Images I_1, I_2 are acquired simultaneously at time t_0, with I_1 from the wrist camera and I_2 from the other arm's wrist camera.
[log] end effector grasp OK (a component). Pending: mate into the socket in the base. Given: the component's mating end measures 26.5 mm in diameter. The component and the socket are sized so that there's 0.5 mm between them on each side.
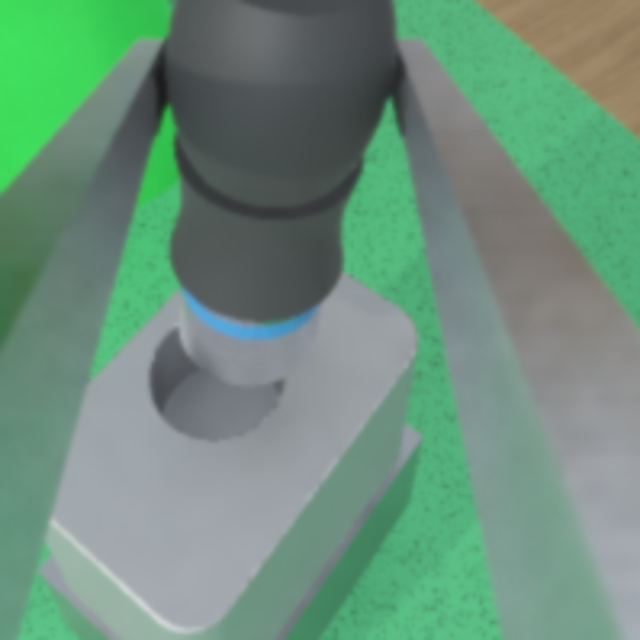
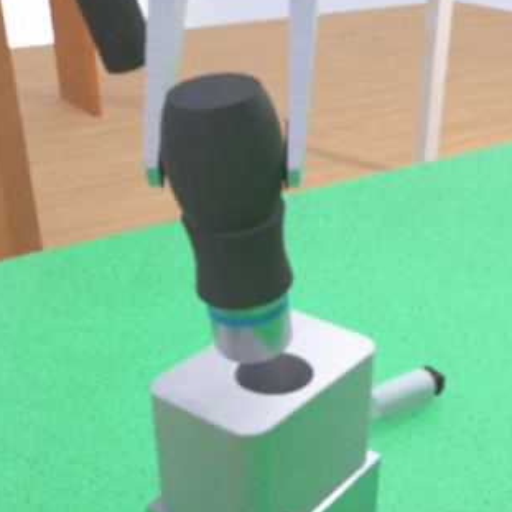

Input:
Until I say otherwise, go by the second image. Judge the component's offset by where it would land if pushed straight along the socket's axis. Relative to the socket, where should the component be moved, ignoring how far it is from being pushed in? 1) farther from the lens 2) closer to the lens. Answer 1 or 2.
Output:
1

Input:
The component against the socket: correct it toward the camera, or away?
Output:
away

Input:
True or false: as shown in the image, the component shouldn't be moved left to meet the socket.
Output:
True

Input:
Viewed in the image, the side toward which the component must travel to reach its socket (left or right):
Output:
Right

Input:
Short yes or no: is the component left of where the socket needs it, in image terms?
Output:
Yes

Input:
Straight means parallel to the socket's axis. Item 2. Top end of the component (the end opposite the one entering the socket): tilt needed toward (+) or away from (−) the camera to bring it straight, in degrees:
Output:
-7°

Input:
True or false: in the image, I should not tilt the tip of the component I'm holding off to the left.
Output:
False
